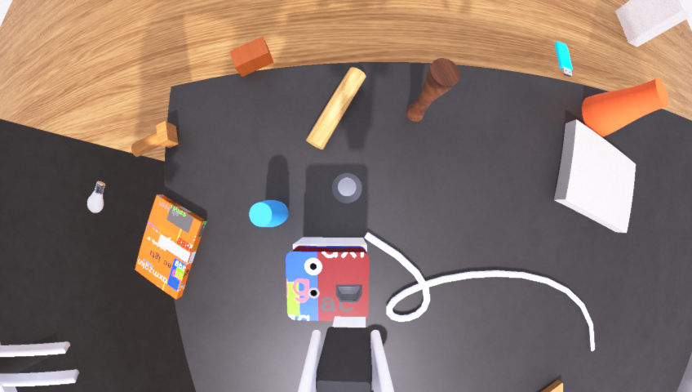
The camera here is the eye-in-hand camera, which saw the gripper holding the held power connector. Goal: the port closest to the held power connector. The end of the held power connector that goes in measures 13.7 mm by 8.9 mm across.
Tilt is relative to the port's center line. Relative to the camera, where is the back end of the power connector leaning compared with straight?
Away from the camera
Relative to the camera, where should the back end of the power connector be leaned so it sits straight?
Toward the camera
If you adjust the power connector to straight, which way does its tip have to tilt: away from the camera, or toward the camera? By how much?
Away from the camera, 2 degrees
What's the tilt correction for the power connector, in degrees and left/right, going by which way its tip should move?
3° left
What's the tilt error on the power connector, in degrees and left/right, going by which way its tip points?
3° right
